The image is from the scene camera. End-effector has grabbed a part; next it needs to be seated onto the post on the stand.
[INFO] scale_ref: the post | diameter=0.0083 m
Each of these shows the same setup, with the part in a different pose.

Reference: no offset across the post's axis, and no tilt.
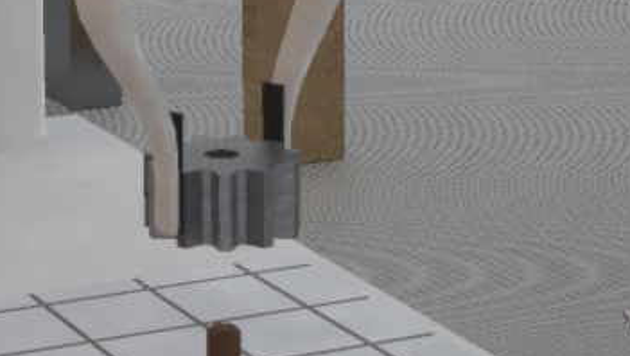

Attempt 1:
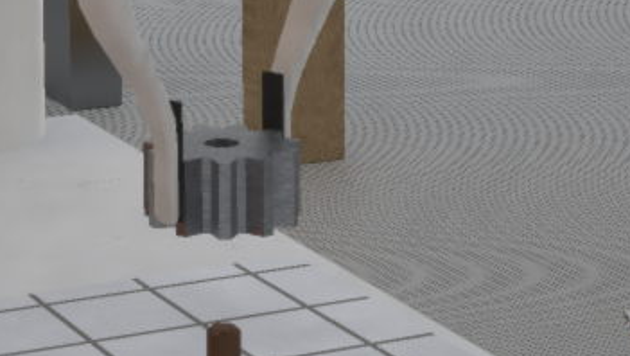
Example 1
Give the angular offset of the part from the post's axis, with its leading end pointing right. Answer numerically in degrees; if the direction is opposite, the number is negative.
0.0
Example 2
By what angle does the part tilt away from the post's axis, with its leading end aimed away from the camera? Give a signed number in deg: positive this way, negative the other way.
-0.1
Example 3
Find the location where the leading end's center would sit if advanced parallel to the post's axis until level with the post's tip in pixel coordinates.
(223,326)
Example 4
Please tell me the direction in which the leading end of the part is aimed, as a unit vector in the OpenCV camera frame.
[0.03, 0.99, 0.16]

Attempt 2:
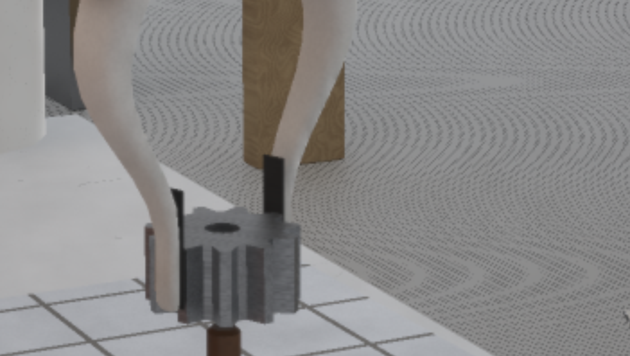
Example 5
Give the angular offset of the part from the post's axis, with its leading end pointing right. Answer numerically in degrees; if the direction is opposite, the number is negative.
0.0
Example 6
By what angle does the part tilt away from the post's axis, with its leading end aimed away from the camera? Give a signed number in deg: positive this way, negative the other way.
0.0
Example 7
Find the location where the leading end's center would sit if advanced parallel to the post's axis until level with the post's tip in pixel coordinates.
(223,326)
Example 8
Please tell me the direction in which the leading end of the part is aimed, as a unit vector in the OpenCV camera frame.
[0.03, 0.99, 0.16]

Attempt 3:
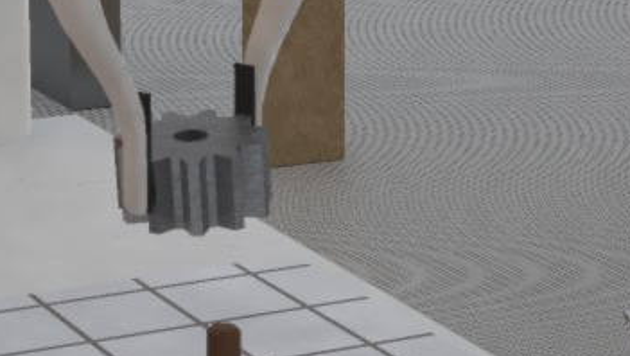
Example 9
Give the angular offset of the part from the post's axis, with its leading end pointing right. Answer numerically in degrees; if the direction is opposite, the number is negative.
+2.7
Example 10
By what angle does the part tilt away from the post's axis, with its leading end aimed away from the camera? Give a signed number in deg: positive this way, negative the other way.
+5.8
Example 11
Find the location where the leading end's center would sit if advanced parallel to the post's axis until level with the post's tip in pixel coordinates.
(196,317)
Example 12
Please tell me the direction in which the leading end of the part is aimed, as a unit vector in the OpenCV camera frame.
[0.09, 0.96, 0.25]

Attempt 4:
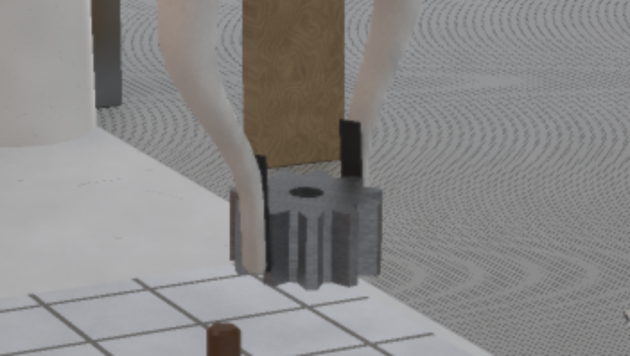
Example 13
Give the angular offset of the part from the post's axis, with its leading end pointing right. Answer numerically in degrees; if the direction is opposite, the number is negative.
-0.7
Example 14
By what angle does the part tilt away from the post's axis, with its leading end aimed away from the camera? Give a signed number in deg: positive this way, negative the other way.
+2.6
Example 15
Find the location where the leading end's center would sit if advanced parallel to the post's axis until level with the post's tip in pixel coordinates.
(305,305)
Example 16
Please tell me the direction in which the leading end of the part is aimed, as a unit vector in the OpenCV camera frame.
[0.03, 0.98, 0.20]

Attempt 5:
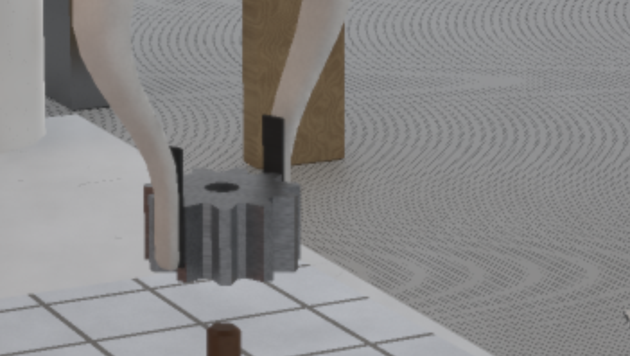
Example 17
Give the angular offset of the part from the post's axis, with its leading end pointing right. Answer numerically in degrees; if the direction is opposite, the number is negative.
0.0
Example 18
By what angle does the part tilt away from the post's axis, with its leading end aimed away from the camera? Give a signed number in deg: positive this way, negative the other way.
-0.1
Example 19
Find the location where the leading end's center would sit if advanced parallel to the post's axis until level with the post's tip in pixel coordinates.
(223,326)
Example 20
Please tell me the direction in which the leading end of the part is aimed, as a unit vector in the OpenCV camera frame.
[0.03, 0.99, 0.16]

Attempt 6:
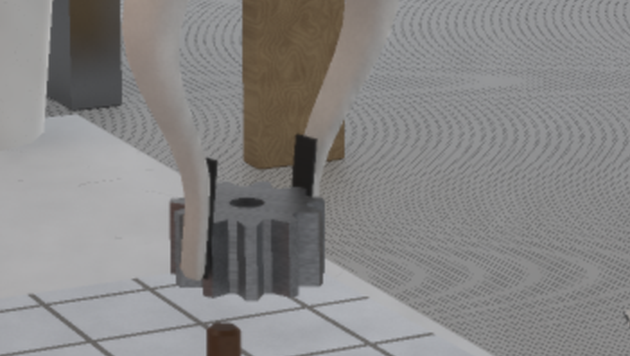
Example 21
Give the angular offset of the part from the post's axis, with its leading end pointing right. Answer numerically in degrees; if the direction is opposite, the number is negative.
+0.4
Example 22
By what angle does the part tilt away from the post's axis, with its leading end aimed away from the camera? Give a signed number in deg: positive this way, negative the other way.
+0.8
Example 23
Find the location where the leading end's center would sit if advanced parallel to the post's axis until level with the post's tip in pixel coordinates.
(248,319)
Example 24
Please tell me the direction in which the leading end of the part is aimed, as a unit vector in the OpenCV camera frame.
[0.04, 0.98, 0.17]

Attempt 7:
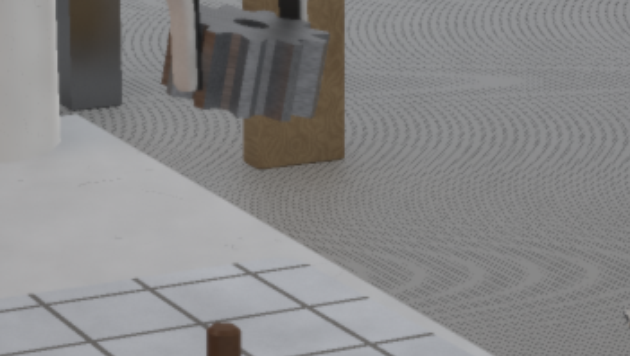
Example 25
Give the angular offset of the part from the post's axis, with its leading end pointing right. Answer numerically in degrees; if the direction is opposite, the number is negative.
-9.8
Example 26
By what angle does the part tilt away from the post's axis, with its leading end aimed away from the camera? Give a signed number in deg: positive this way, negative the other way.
+0.9
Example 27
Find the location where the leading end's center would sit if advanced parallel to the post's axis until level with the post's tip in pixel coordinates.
(240,325)
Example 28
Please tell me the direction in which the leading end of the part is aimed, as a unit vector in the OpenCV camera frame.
[-0.14, 0.97, 0.19]
